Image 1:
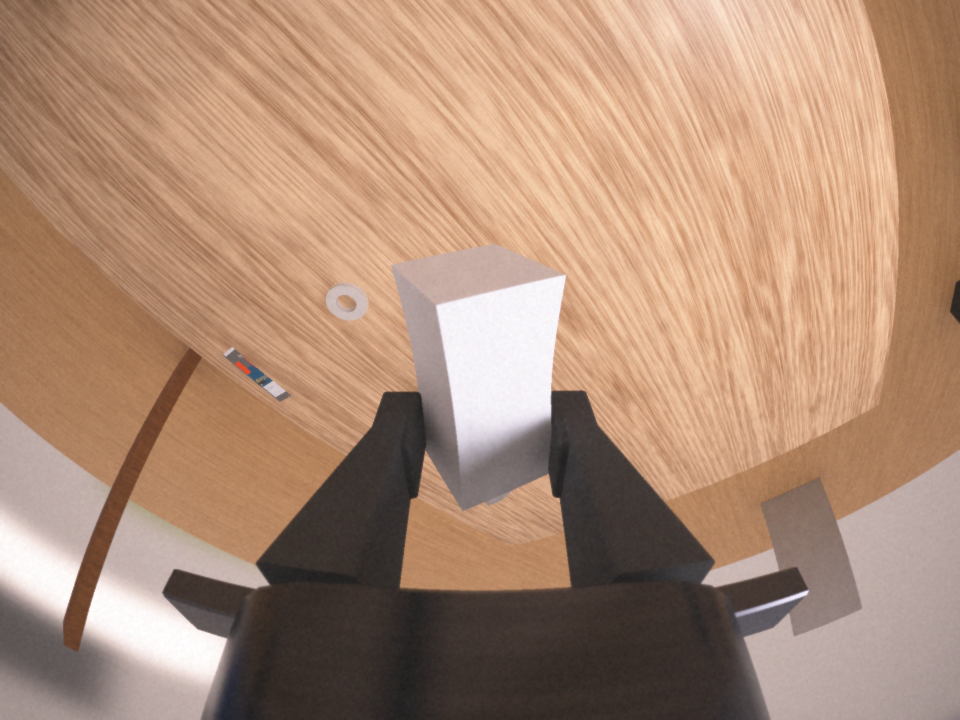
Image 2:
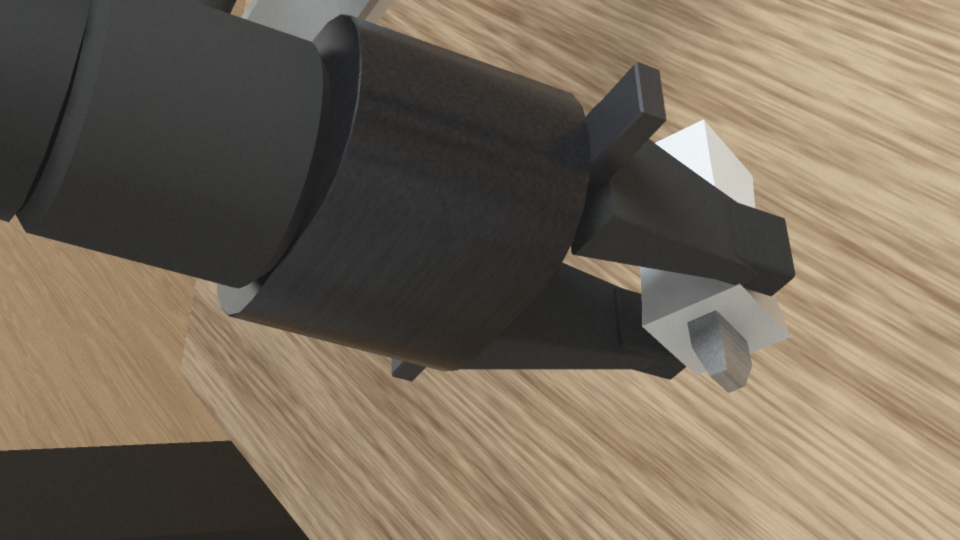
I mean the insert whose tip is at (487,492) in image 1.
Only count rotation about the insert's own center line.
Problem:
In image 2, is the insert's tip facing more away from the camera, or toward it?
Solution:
Toward

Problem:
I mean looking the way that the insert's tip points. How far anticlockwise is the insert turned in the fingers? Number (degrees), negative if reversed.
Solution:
27
